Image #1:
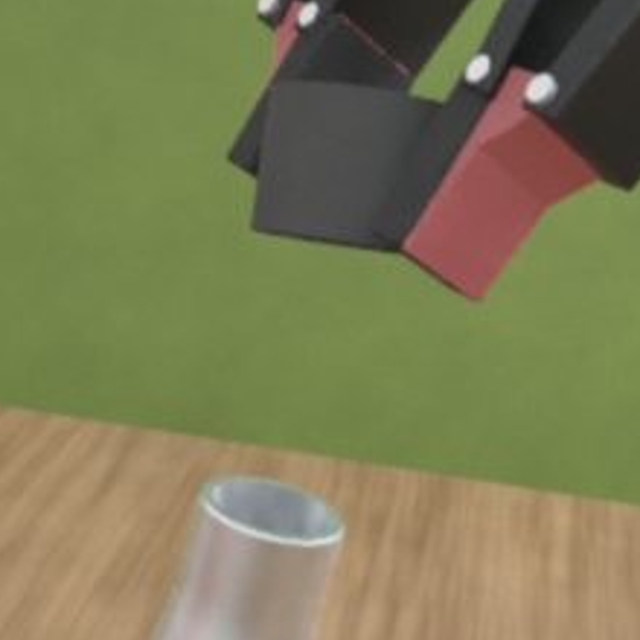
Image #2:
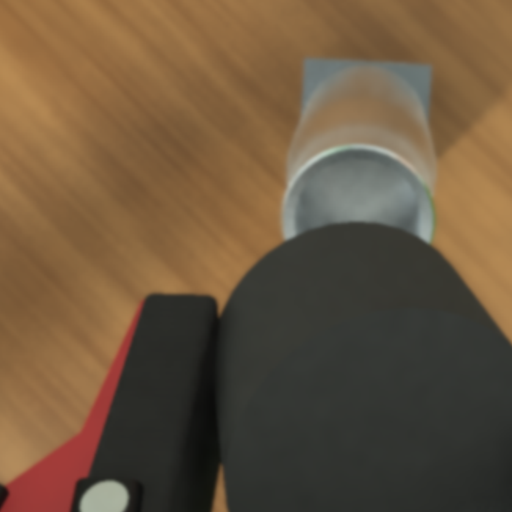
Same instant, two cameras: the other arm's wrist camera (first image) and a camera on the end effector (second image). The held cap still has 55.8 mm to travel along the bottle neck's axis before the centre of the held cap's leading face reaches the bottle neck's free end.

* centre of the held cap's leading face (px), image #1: [345, 244]
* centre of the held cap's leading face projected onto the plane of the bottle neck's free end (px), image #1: [274, 507]
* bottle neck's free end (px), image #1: [273, 507]
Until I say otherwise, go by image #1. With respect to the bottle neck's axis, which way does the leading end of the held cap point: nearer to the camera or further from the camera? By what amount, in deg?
nearer, 12.0°
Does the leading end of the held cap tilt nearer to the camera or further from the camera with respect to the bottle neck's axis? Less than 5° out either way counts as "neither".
nearer
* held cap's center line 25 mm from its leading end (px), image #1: [367, 109]
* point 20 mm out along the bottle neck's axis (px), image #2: [355, 256]
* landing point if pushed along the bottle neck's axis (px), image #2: [356, 221]
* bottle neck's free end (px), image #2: [357, 221]
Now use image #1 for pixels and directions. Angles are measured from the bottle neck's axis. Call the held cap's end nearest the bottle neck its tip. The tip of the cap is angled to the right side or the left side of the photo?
It is angled to the right side.
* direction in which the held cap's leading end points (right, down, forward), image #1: [-0.15, 0.97, 0.19]
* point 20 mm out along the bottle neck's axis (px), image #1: [297, 418]
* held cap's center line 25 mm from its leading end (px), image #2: [390, 457]
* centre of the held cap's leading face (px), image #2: [346, 347]
